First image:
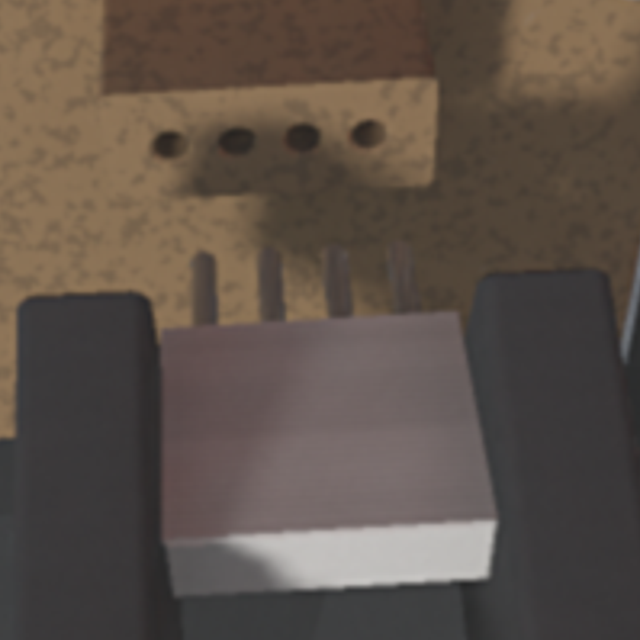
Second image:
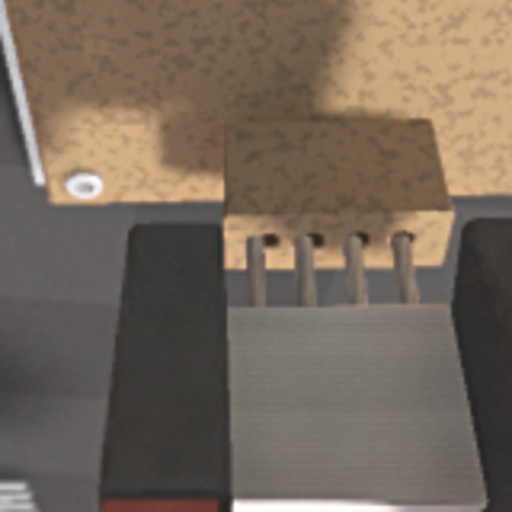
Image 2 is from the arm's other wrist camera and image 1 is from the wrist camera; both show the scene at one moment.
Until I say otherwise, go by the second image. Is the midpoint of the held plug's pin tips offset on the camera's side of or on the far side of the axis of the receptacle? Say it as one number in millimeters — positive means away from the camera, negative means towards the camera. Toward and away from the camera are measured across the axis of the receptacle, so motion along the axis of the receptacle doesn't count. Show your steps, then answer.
The second image: tip at (327, 241), receptacle at (335, 241)
The first image: tip at (301, 255), receptacle at (270, 142)
Let g be the gap along the axis, d the offset away from the second image's camera, and s the offset to the right in the second image
s ≈ -1.0 mm
In the second image it looks -0.1 mm out along the axis: 0.8 g + 0.6 d = -0.1
In the first image it looks 8.8 mm out along the axis: 0.61 g - 0.78 d + 0.09 s = 8.8
Solving: g = 5.3 mm, d = -7.2 mm
So: -7.2
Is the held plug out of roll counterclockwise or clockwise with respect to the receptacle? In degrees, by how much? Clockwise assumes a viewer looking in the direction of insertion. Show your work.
Across its tip, its midline runs from (246, 241) to (408, 240)
Matched to the receptacle, that would run from (246, 242) to (408, 239)
So it's rolled about 1° clockwise
So: clockwise, 1°
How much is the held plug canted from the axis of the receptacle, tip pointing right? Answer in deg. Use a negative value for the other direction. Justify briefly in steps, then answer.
Tip at (327, 241)
20 mm back along its center line: (344, 415)
If it were straight, that would be at (346, 415)
The difference has a component of 1.7 px left
At about 10.99 px/mm, that's 1.7 / 10.99 = 0.2 mm
Its tail end leans asin(0.2 / 20) = 1° that way, so its tip points right
So: 1
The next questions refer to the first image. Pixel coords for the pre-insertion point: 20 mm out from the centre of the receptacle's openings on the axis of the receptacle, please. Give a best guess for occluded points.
(283, 326)
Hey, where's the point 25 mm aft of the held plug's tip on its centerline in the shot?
(325, 506)
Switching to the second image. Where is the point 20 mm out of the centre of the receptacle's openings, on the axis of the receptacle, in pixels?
(354, 400)
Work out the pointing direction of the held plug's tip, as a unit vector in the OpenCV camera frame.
[0.01, -0.74, 0.67]
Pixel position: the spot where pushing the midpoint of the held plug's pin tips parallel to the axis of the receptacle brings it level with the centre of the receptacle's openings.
(322, 202)
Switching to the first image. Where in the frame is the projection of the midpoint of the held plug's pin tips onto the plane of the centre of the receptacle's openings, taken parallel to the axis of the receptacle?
(297, 211)
